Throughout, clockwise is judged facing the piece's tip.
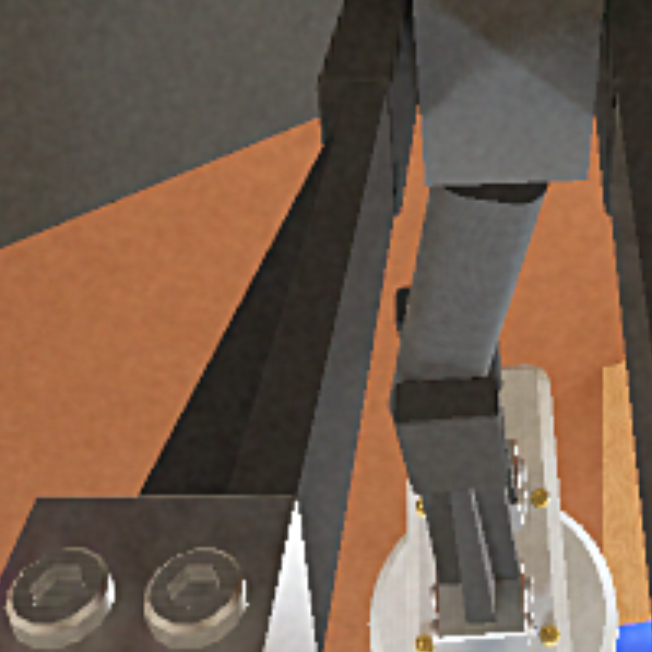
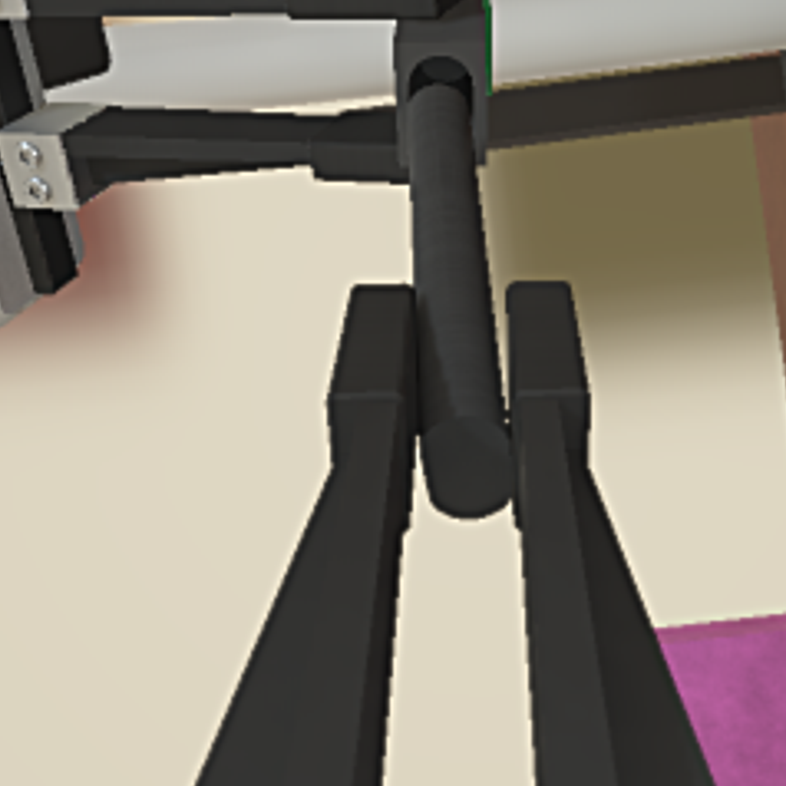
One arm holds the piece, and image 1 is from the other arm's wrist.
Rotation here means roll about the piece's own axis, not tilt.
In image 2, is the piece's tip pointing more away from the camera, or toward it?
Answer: Away
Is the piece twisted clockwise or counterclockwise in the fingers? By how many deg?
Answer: Clockwise, 6°
